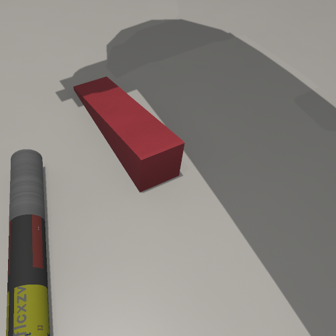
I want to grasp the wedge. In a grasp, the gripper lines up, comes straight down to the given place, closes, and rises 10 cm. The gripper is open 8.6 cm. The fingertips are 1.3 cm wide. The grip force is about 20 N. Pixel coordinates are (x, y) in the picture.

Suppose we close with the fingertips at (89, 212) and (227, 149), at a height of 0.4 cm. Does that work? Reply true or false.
true
